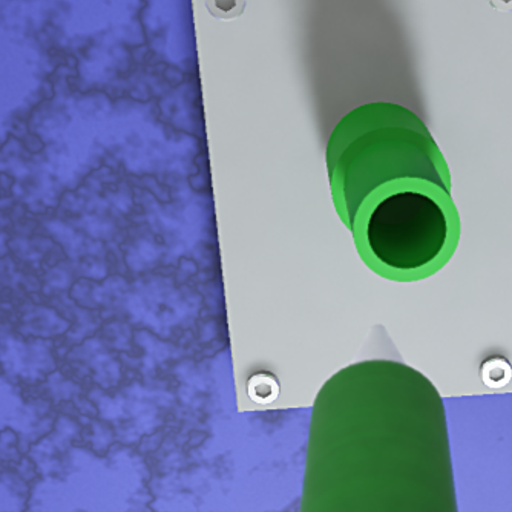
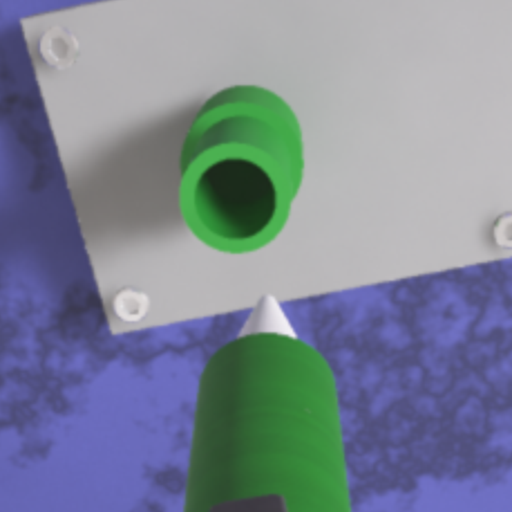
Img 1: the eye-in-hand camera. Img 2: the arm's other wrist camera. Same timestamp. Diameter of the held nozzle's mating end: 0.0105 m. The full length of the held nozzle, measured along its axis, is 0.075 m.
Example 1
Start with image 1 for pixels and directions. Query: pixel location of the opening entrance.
x=407, y=231

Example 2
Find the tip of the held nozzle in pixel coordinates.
x=377, y=331

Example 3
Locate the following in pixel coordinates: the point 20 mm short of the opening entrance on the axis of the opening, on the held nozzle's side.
x=425, y=281

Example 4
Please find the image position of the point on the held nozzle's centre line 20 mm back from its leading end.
x=378, y=410

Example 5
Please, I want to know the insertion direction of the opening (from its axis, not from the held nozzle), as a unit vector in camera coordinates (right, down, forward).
[-0.12, -0.47, 0.87]

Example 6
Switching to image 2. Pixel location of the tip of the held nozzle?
x=267, y=303

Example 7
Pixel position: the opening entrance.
x=235, y=199

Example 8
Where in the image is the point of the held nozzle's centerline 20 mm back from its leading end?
x=267, y=385

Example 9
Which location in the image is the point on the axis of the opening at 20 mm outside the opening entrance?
x=227, y=239

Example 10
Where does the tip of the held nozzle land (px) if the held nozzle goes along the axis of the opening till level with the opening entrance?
x=270, y=240

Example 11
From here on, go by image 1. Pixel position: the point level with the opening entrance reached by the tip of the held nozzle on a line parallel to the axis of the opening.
x=361, y=257

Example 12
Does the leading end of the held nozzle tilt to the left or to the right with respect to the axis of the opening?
Right

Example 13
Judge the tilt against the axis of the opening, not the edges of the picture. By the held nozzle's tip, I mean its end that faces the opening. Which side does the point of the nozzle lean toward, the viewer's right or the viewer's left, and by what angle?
The viewer's right, 4.9°

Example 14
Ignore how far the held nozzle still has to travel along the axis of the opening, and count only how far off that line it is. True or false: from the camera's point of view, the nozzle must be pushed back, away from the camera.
False

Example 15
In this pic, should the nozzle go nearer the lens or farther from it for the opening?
Nearer

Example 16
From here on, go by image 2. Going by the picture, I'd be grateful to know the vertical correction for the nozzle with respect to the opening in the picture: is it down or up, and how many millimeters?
Up, 5.9 mm

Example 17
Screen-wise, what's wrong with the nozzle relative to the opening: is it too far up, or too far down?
It's too far down on the screen.

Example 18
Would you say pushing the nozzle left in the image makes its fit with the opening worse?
No

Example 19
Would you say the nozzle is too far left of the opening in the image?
No
